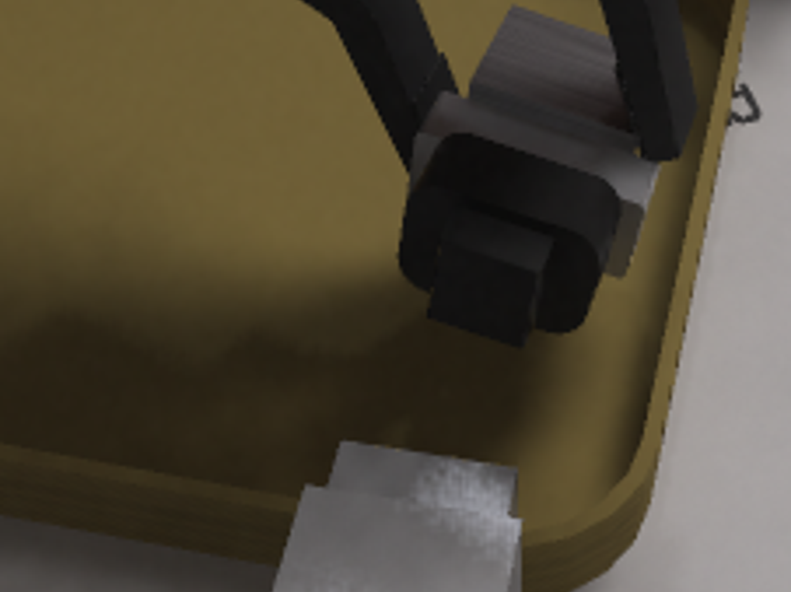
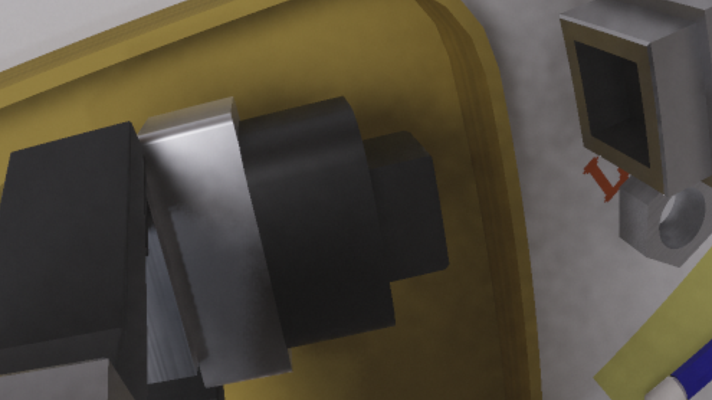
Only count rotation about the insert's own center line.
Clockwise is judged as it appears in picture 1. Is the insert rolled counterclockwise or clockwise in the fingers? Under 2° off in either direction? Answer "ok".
Clockwise
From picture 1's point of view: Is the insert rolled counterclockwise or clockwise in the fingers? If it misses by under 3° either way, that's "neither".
Clockwise
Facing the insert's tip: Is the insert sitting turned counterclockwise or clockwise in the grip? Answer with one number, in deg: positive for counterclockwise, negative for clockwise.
-30
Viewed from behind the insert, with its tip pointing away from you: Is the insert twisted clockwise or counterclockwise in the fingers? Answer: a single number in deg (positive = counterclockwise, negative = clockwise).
30
